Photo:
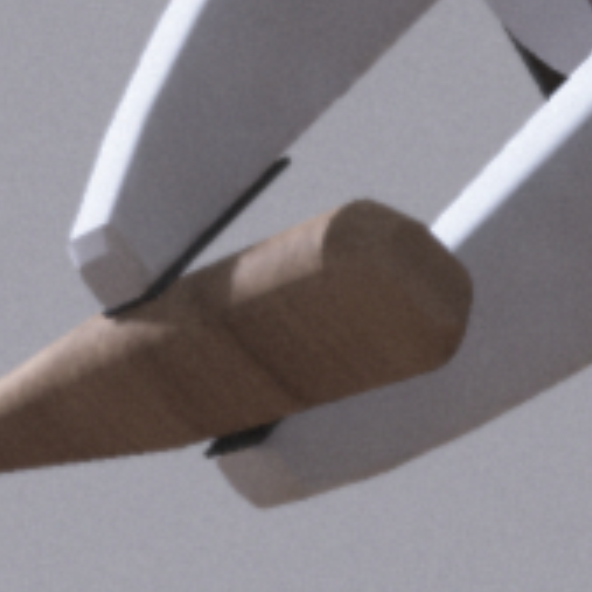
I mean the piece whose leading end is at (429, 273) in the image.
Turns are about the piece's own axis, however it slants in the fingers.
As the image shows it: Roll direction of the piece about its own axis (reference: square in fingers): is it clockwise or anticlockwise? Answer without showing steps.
Anticlockwise
